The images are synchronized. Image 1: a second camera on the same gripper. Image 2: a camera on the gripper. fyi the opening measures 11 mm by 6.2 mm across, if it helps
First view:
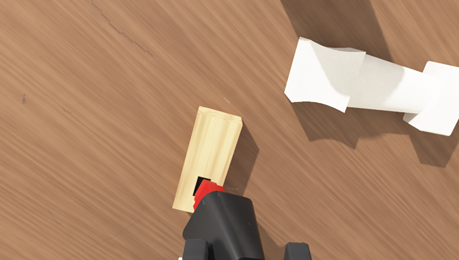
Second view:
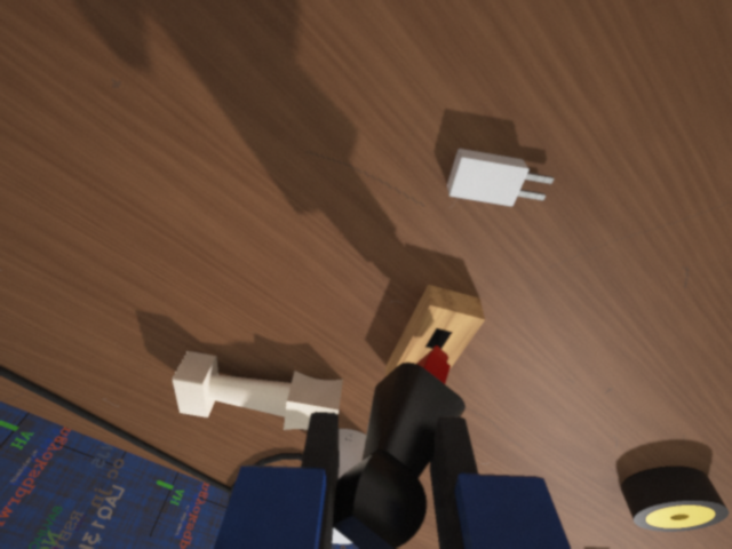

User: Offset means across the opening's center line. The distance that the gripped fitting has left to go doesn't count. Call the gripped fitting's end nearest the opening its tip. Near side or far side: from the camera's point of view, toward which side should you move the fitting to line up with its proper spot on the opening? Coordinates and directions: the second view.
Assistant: Near side
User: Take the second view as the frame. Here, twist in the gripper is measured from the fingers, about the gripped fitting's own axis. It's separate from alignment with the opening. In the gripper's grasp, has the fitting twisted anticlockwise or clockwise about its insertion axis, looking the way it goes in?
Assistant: Clockwise
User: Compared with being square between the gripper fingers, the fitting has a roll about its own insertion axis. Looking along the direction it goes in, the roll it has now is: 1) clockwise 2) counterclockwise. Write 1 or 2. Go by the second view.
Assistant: 1
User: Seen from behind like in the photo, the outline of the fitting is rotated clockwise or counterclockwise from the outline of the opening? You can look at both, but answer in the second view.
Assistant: clockwise
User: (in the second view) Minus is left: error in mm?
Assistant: -1.7 mm
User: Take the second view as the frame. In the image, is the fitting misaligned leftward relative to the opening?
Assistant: Yes
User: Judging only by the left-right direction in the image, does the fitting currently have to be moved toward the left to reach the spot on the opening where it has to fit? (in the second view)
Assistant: No
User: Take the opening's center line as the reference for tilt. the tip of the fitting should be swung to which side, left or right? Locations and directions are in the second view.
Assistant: left
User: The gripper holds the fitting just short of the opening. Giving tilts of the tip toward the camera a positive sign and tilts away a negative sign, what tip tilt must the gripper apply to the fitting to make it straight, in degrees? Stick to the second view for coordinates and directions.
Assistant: +10.0°
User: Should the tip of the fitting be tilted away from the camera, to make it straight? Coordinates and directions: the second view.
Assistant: No
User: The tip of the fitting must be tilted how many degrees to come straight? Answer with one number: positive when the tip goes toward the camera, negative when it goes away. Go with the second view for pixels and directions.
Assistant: +10.0°
